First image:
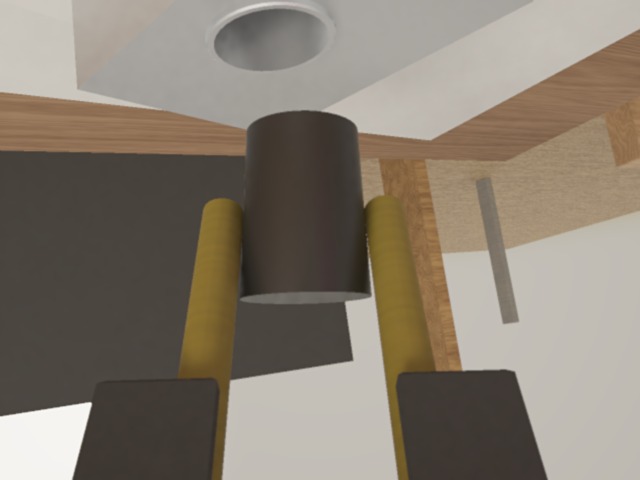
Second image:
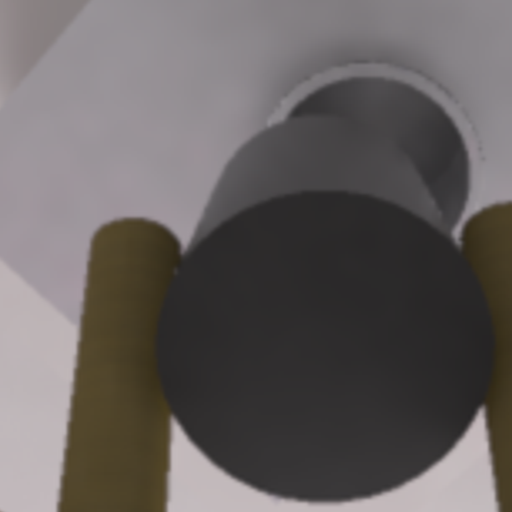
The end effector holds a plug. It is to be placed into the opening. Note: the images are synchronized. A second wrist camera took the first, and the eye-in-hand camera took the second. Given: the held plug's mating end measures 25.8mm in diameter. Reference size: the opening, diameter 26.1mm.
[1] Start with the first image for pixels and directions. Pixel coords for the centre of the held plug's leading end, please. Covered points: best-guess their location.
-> (302, 133)

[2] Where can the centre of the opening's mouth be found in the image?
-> (272, 42)

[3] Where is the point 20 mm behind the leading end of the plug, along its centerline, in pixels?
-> (304, 221)

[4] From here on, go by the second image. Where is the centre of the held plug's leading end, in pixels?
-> (319, 223)

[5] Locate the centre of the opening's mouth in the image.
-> (367, 177)

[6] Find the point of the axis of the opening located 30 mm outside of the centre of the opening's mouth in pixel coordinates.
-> (350, 249)

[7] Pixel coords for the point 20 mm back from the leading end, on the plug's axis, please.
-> (321, 285)

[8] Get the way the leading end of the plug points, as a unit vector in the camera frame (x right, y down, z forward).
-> [0.02, -0.29, 0.96]

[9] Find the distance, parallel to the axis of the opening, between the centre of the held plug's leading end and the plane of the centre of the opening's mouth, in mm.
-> 22 mm

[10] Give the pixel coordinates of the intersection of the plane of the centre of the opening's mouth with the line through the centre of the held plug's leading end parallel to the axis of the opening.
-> (336, 174)

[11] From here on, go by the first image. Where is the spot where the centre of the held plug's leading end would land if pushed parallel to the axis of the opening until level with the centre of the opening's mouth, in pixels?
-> (289, 42)

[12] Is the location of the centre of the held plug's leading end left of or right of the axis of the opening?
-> Right

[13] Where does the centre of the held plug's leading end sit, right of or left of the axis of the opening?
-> Right

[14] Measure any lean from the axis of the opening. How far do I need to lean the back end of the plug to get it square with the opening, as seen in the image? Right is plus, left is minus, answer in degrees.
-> 6°

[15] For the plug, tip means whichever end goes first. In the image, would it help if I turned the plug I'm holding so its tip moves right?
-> No
